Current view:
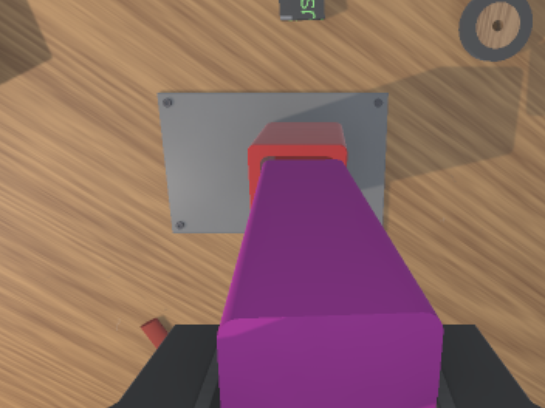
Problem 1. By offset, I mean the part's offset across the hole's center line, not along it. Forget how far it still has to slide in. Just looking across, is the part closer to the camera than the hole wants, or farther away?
closer
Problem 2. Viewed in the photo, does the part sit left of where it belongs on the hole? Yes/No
No
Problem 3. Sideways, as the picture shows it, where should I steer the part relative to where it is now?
Further left
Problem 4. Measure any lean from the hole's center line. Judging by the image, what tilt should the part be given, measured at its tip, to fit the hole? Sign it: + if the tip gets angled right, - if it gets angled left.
4°
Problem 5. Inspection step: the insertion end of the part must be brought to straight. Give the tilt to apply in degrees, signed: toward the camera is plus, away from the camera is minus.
3°
